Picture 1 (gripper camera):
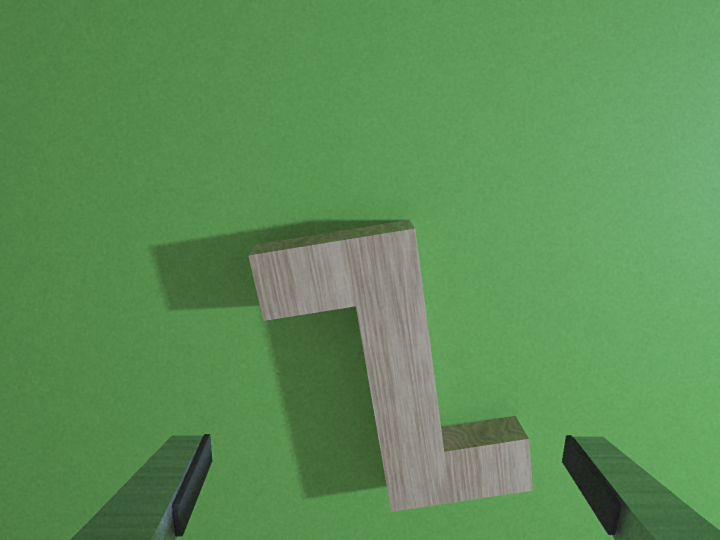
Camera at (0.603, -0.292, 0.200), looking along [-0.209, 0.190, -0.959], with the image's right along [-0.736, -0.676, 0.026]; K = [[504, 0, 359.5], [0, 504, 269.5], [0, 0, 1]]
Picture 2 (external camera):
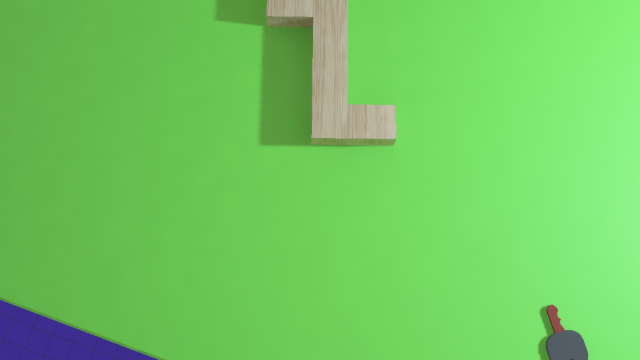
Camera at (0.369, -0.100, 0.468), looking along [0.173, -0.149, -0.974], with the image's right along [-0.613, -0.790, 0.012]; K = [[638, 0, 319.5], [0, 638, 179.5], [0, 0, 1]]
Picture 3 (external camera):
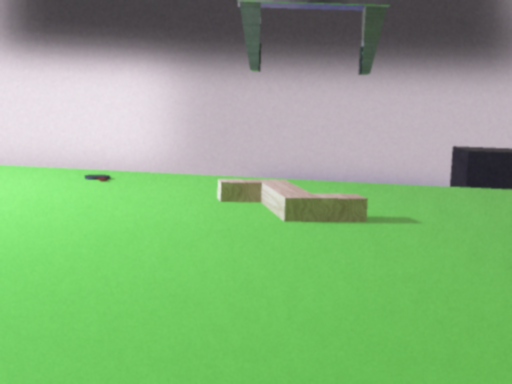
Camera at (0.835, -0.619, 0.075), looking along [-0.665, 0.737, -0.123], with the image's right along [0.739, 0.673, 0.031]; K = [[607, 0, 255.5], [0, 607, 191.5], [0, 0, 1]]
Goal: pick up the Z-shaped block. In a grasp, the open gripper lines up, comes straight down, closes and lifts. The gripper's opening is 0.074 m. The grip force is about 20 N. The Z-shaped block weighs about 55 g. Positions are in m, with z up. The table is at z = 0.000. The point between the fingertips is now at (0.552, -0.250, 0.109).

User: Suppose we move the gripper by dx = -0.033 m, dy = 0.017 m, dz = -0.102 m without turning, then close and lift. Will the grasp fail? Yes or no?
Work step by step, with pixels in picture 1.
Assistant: Open fingertips: (310, 368) and (484, 369)
Their height above the table: 0.007 m
Way in: clear.
The fingers overlap it by 0.011 m from their tips.
Width at the pads: 0.027 m
Once gripped, the pads press on it about 10° from head-on.
Weight: about 55 g
Center of mass: (399, 372), 0.001 m horizontally from the middle of where it's gripped
The pads can hold that.
Answer: No

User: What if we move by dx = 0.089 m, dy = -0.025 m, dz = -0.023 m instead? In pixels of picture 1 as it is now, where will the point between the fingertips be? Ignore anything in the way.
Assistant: (154, 58)

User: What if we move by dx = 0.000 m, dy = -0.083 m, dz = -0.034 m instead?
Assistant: (611, 141)

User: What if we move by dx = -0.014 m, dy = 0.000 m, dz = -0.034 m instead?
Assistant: (416, 402)

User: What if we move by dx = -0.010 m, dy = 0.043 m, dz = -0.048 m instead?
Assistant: (308, 458)
